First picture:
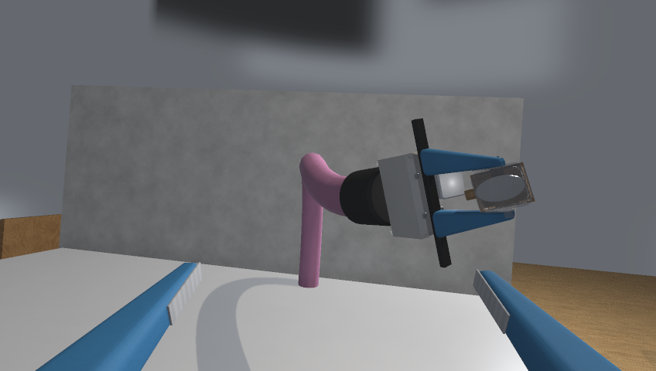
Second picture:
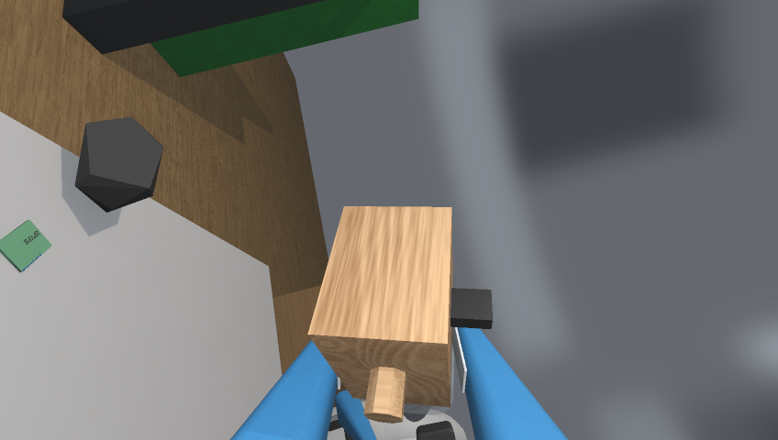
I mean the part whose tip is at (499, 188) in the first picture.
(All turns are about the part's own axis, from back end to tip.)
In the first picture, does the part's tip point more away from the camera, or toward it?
Toward
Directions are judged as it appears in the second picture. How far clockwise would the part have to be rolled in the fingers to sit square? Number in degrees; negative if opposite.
-6
